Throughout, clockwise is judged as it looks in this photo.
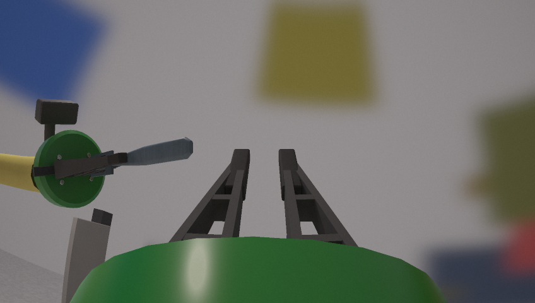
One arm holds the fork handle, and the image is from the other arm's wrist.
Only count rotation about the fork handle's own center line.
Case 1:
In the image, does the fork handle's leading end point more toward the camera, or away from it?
Toward
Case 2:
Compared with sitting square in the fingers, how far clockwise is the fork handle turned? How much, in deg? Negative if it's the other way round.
9
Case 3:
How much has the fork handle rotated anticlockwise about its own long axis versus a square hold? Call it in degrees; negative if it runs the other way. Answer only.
-9
